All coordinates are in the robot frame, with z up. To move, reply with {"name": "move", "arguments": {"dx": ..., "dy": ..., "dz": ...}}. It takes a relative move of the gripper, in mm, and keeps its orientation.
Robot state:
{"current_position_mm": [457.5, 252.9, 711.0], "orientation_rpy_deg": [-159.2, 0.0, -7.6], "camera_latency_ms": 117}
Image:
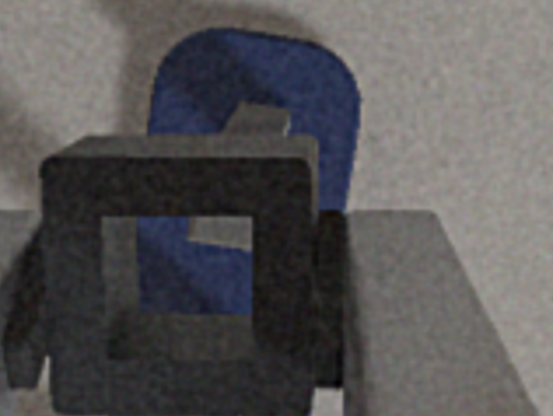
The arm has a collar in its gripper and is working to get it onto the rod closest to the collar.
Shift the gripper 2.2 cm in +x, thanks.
{"name": "move", "arguments": {"dx": 22.0, "dy": 0.0, "dz": 0.0}}
